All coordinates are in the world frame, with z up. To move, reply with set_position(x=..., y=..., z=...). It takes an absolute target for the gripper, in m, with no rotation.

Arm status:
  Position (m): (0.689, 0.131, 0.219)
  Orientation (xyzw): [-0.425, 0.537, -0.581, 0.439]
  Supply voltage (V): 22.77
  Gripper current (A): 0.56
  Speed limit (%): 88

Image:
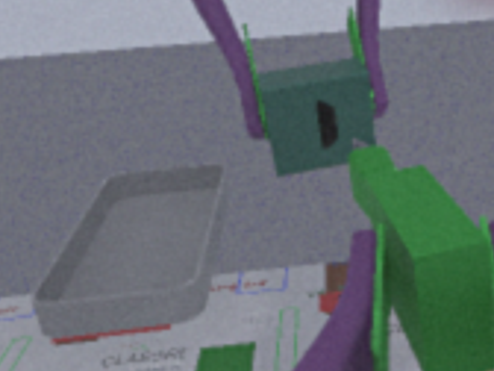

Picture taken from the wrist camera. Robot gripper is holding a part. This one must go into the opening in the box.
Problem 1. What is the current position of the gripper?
(0.689, 0.131, 0.219)
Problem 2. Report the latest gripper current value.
0.56 A
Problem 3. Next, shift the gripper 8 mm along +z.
set_position(x=0.689, y=0.131, z=0.227)
